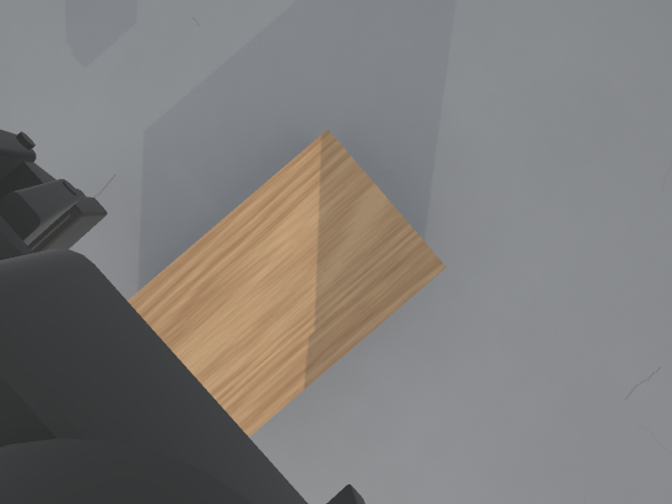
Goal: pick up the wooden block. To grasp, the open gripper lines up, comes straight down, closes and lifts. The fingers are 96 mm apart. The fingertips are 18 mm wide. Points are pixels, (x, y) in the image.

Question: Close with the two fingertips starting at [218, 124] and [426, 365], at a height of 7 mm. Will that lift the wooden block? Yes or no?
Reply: Yes
